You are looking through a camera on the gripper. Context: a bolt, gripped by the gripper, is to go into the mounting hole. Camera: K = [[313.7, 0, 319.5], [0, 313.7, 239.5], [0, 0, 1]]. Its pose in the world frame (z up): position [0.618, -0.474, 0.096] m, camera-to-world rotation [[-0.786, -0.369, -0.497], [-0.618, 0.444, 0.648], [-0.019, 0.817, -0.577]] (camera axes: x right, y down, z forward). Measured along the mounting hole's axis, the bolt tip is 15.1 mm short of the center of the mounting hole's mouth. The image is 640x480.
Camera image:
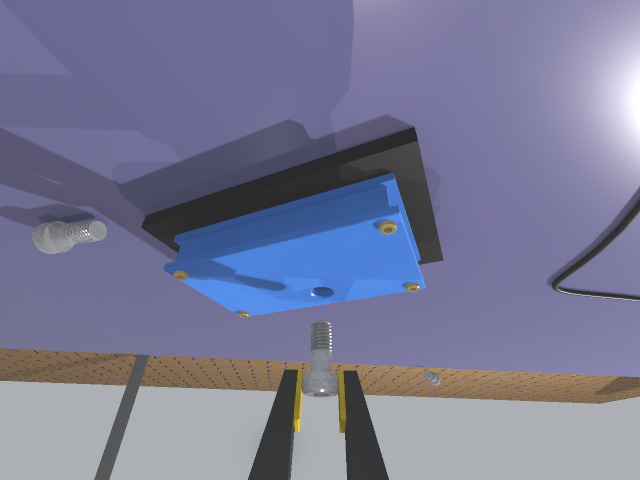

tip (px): (321, 324)
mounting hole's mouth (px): (322, 292)
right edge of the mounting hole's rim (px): (333, 292)
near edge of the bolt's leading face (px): (321, 320)
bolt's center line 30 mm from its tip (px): (320, 392)
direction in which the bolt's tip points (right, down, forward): [0.02, -0.82, 0.58]
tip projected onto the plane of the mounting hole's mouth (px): (321, 295)
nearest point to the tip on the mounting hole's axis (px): (321, 321)
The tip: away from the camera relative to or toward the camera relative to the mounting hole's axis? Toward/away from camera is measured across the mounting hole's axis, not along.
away
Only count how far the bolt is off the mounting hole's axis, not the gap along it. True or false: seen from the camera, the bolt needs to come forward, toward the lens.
True
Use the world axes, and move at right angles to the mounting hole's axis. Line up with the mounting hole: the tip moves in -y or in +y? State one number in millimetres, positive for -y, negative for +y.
+2
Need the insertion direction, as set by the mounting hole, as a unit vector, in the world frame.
[0.00, 0.00, -1.00]
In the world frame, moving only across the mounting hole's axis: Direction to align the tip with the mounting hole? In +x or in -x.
+x
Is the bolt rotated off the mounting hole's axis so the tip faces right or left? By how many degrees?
0°
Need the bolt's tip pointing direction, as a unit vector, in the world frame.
[0.00, 0.00, -1.00]
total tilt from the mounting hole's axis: 0°
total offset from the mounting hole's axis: 3 mm
